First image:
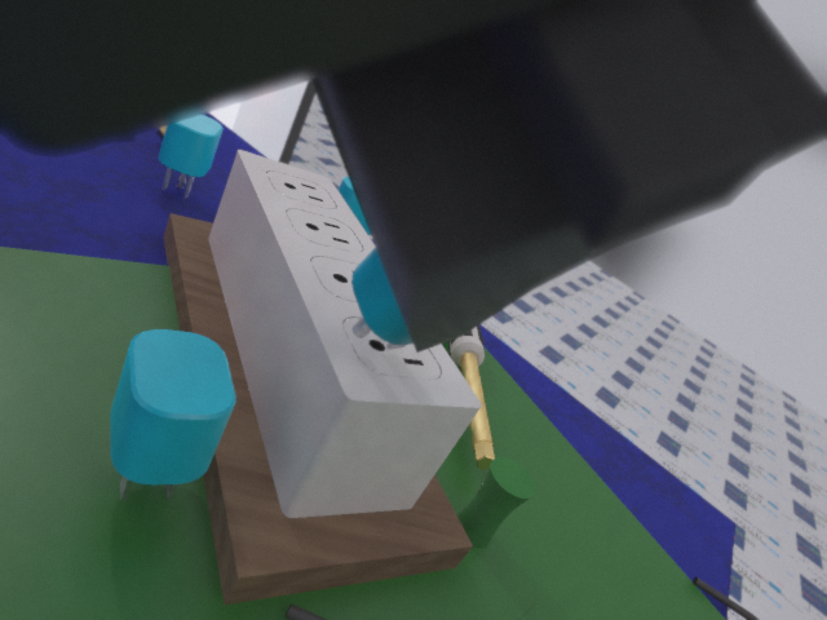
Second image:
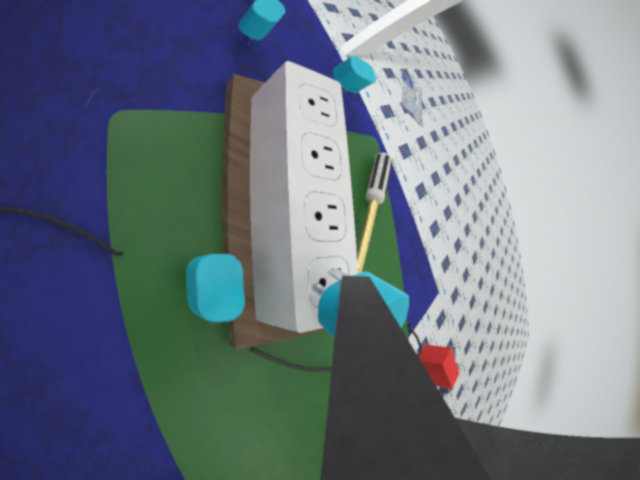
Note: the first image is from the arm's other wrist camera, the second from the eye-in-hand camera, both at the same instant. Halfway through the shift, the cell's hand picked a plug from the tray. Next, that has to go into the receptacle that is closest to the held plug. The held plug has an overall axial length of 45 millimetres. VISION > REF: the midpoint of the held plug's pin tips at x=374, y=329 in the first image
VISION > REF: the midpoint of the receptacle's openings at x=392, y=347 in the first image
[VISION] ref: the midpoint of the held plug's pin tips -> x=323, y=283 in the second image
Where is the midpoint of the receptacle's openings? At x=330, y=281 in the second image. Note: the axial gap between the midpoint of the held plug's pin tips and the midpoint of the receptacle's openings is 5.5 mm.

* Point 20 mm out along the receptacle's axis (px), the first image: x=420, y=297
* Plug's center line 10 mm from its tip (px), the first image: x=391, y=314
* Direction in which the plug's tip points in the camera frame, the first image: [-0.56, 0.45, 0.69]
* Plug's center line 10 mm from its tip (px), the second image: x=335, y=291
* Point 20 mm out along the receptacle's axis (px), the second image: x=355, y=281
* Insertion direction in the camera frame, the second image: [-0.63, 0.11, 0.77]
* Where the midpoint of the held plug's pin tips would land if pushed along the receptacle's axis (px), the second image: x=317, y=282
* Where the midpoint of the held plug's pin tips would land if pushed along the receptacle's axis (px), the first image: x=366, y=343
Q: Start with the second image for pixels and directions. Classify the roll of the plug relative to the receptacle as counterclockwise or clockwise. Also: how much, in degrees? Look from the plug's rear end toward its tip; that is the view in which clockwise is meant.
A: Counterclockwise, 13.4°
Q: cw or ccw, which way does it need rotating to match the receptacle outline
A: cw
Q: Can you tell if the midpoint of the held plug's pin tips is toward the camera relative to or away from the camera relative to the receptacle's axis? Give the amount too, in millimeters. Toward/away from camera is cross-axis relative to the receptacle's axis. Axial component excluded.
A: Toward, 10 mm
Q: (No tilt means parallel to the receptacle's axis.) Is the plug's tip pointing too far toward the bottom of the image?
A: No
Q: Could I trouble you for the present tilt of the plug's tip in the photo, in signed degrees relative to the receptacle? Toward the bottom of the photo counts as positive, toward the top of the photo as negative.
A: -25.2°
